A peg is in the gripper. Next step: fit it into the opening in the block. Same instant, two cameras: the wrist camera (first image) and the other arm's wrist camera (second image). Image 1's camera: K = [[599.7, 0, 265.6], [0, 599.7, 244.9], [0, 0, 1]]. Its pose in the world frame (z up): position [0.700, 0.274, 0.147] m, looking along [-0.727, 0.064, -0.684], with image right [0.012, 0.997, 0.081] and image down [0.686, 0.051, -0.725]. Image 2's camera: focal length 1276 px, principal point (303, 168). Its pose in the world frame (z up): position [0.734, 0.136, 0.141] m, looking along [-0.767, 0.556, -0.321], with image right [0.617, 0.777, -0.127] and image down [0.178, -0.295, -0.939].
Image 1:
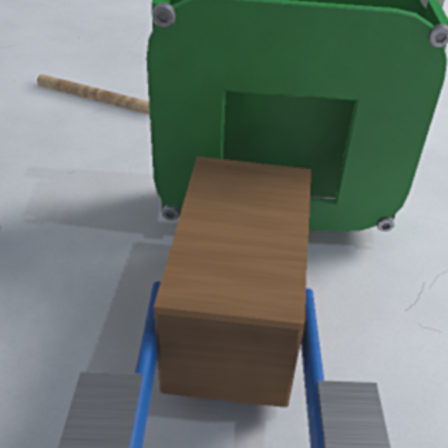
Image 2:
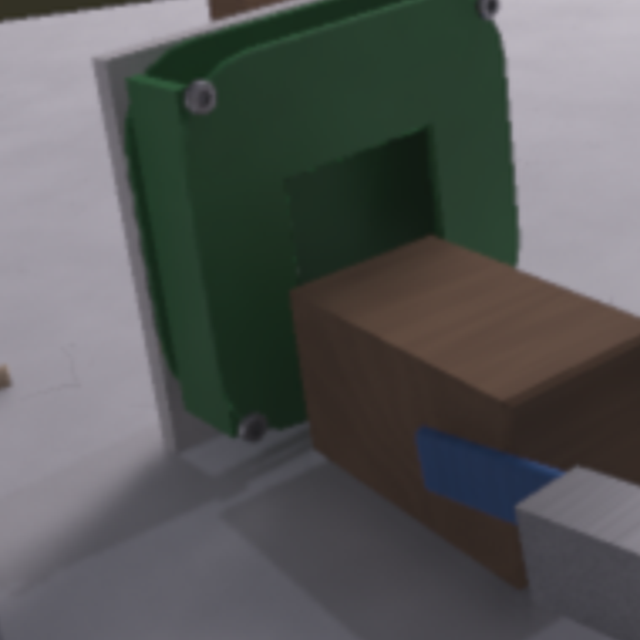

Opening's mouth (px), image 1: (284, 151)
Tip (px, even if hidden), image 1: (250, 205)
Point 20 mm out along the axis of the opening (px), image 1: (286, 191)
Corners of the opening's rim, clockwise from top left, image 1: (225, 93), (355, 101), (335, 202), (221, 196)
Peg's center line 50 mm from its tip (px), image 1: (232, 323)
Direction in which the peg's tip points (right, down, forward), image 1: [0.08, -0.67, 0.73]
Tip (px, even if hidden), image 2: (369, 339)
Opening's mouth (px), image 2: (372, 241)
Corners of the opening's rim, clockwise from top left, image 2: (287, 182), (430, 127), (447, 292), (312, 358)
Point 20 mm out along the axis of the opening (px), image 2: (439, 263)
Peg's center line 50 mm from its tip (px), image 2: (539, 428)
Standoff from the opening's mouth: 7.1 mm
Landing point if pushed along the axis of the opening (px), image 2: (347, 329)
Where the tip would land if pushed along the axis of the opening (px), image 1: (250, 191)
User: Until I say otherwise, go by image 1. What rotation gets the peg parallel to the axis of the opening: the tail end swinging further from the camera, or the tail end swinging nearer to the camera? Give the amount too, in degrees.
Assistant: Further, 1°
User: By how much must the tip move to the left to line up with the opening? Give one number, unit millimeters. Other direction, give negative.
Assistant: -11.2
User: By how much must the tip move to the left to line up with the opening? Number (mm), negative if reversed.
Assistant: -11.2
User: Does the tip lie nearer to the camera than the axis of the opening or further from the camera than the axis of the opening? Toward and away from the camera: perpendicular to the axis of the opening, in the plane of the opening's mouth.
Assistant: Further
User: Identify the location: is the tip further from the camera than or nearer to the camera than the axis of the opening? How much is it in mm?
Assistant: Further, 15.6 mm
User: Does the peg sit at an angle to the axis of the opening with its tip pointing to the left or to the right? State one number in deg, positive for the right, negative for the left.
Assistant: 5
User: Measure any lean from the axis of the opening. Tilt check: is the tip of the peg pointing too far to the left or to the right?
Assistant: right
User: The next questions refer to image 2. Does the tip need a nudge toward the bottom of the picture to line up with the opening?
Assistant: No
